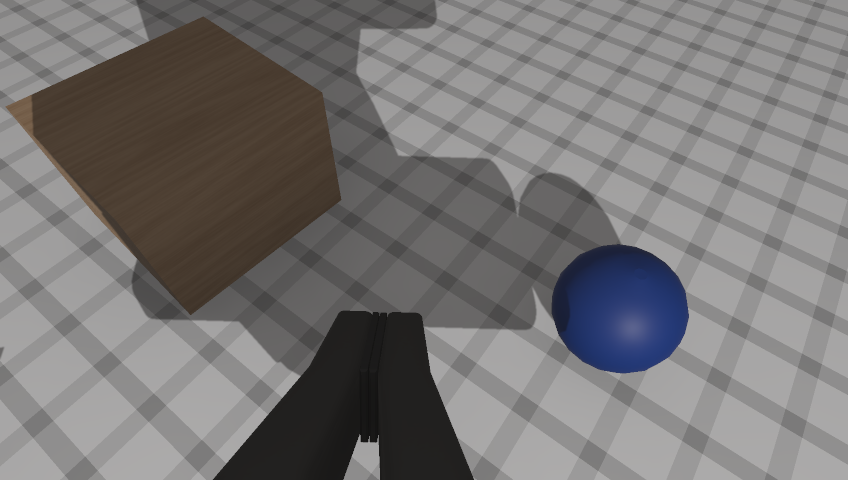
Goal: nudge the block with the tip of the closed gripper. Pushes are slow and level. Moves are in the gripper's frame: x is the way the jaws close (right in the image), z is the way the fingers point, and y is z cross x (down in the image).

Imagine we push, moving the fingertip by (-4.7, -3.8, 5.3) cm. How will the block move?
It slides, and turns counterclockwise by about 30° (seen from above).

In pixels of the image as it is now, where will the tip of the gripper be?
(254, 155)

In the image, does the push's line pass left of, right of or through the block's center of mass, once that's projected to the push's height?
Right of it

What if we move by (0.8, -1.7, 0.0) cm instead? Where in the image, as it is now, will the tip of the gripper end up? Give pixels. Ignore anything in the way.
(414, 280)

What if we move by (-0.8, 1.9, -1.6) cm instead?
(340, 450)
